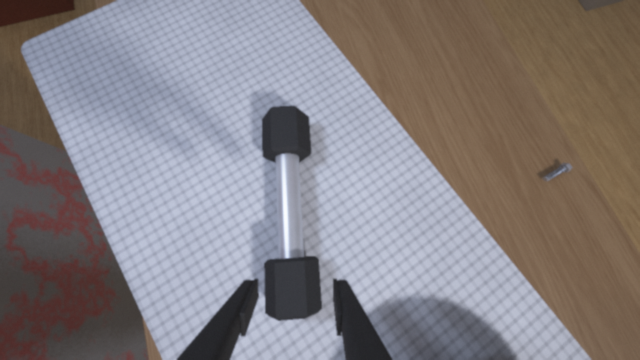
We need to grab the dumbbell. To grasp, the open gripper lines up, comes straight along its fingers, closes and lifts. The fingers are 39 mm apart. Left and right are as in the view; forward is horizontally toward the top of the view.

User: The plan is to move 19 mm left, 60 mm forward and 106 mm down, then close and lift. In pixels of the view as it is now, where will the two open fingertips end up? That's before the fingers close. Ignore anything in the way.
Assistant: (265, 206) and (305, 206)

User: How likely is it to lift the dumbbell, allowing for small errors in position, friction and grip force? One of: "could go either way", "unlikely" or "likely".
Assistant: could go either way

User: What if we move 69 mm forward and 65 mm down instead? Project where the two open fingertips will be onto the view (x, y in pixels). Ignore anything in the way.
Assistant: (279, 187) and (326, 188)

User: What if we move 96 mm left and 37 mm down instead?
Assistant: (122, 280) and (182, 280)

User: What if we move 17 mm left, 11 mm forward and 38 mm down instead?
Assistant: (246, 263) and (304, 263)
